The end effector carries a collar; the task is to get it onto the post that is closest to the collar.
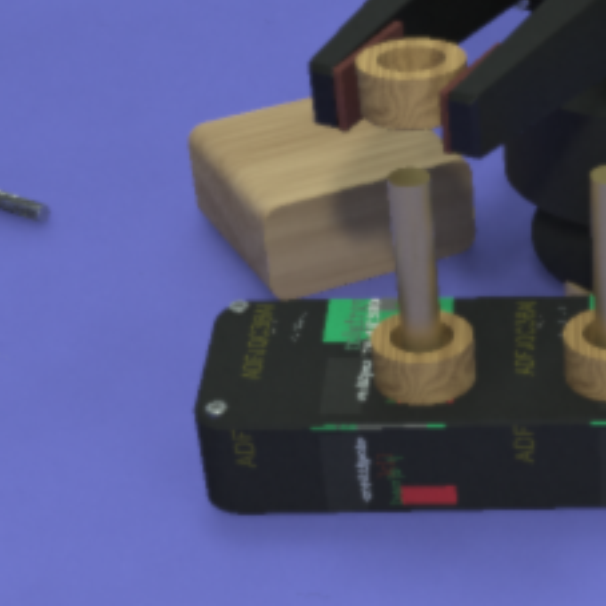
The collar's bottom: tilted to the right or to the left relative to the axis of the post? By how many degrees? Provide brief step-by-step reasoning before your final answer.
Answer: Bottom at [415, 109]
10 mm back along its center line: [411, 62]
If it were straight, that would be at [412, 63]
The difference has a component of 0.4 px to the left
At about 5.04 px/mm, that's 0.4 / 5.04 = 0.1 mm
Its back end leans asin(0.1 / 10) = 1° that way, so its bottom points to the right
Final answer: Right, 1°

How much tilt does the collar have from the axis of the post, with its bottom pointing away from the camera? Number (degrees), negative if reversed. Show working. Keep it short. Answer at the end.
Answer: If it were straight, the collar would be seen about 64° from end-on
It's seen about 68° from end-on
Its back end leans 68 - 64 = 4° further from the camera, so its bottom points nearer to the camera
Final answer: -4

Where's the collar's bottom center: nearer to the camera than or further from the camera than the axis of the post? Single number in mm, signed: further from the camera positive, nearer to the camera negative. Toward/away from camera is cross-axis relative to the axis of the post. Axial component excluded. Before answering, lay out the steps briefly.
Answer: Bottom at [415, 109], post at [408, 177]
Gap along the axis ≈ 12.5 mm
Pushed straight on, it lands at [420, 166]
Its miss has a component of 10.1 px further from the camera
Scale that way ≈ 2.28 px/mm
Offset = 10.1 / 2.28 = 4.4 mm
Final answer: 4.4

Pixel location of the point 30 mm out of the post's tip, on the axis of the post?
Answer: [397, 37]

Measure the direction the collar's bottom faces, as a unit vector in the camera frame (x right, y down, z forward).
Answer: [0.01, 0.80, 0.60]

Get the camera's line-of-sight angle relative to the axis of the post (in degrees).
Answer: 63°

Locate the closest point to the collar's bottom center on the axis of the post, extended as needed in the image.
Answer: [404, 120]
